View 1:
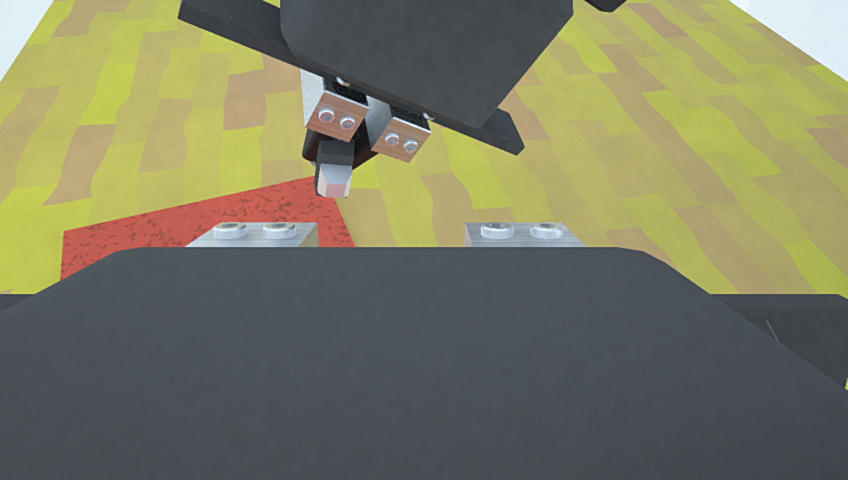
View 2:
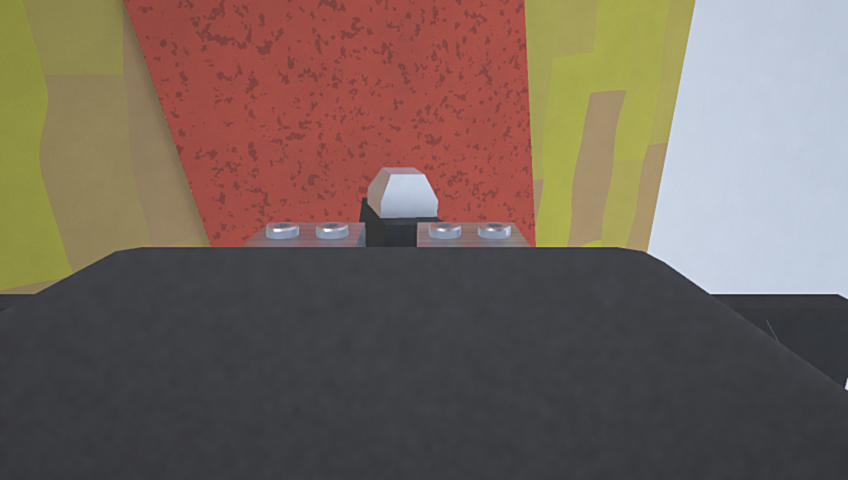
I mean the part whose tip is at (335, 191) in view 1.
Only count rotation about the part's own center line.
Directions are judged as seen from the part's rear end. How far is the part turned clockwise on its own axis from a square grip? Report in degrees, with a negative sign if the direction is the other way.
18
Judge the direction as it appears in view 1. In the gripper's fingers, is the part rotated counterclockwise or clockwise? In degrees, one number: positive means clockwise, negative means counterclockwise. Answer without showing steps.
-18
